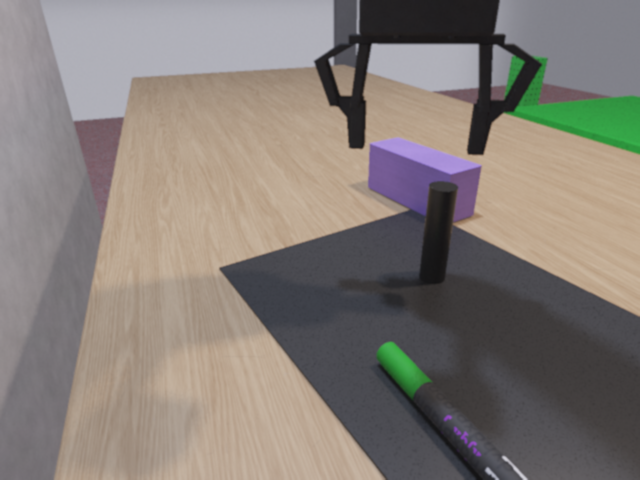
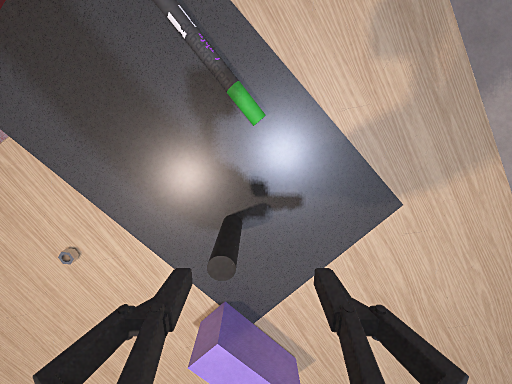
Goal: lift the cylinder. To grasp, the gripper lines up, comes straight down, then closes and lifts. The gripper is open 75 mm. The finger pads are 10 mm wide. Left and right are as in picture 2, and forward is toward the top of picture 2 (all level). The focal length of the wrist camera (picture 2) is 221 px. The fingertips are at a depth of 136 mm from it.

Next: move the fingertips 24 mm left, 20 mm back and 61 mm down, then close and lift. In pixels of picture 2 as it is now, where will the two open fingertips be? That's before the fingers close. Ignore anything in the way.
(185, 253) and (268, 253)

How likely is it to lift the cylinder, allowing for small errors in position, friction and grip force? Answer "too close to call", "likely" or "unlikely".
likely
